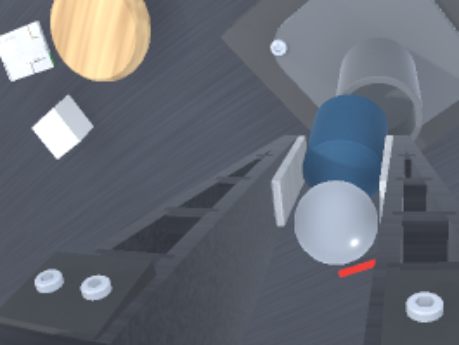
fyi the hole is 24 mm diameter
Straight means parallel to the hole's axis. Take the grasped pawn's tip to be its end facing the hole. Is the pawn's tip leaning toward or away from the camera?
It's leaning toward the camera.
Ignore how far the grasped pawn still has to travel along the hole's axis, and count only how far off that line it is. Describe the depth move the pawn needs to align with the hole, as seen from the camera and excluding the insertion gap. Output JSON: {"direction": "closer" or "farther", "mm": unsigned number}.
{"direction": "closer", "mm": 2}
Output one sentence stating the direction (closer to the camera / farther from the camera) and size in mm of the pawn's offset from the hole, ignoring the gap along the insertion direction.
The pawn is 2 mm farther from the camera.
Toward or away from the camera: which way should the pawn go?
Toward the camera
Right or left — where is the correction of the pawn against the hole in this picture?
Right
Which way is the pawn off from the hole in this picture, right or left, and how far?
Left, 8 mm
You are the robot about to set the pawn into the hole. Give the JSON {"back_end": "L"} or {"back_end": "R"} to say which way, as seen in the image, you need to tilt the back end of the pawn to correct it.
{"back_end": "R"}
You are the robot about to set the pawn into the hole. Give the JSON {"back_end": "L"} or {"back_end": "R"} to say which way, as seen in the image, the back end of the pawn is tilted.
{"back_end": "L"}
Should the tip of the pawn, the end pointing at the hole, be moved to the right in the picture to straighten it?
No
